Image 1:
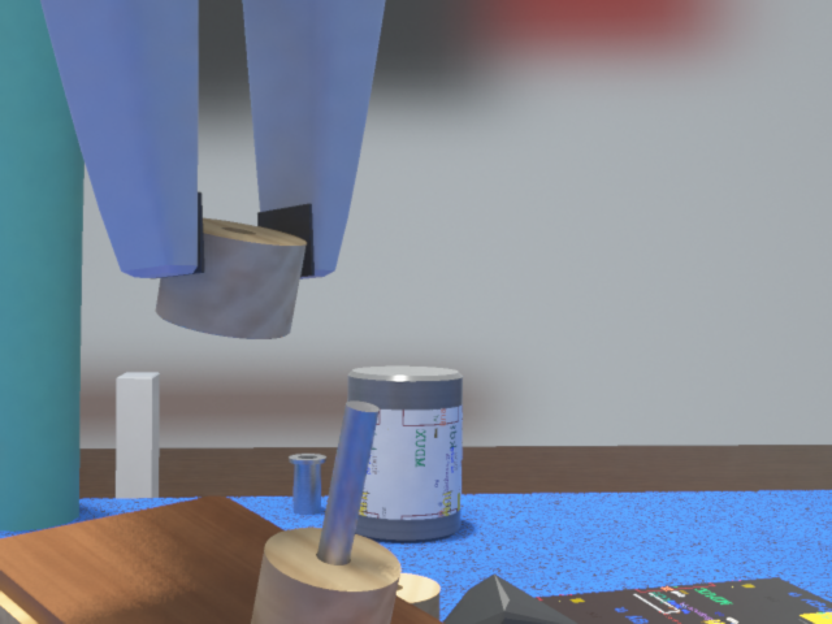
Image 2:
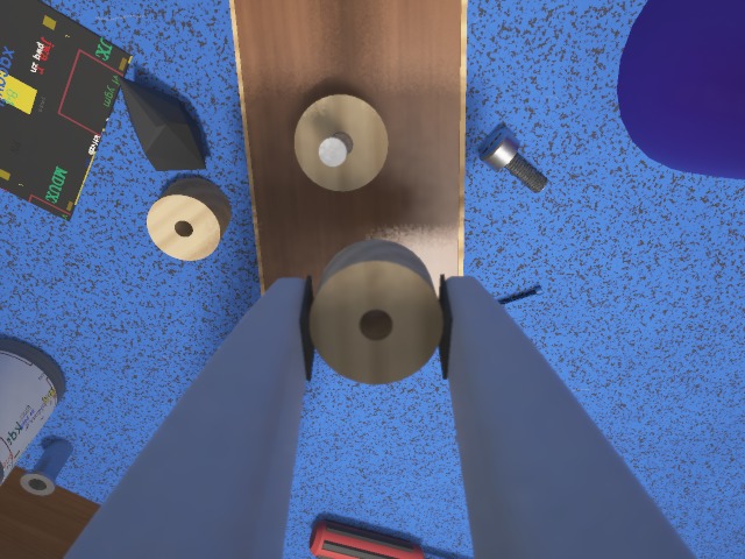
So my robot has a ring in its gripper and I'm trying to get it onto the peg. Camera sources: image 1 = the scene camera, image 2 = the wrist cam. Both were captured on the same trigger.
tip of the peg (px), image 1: (362, 406)
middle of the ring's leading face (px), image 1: (223, 321)
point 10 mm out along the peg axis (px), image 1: (371, 359)
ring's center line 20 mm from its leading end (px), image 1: (238, 231)
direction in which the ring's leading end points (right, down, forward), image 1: [-0.19, 0.97, 0.17]
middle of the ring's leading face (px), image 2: (376, 294)
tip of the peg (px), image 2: (332, 152)
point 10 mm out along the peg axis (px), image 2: (329, 155)
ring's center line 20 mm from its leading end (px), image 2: (376, 325)
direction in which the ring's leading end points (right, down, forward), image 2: [0.01, -0.30, 0.95]
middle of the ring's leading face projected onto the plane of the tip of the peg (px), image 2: (376, 284)
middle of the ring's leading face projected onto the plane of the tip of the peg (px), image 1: (217, 359)
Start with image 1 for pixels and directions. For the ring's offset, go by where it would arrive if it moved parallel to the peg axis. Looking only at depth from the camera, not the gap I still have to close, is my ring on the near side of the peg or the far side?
It's on the far side.
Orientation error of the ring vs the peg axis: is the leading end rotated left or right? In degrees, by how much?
0°
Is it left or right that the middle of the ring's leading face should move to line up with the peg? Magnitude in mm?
right, 31.9 mm
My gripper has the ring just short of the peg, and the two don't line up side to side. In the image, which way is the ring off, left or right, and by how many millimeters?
Left, 31.9 mm
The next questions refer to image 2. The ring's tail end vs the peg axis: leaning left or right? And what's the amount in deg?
0°
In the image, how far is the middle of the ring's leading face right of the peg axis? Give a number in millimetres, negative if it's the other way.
11.0
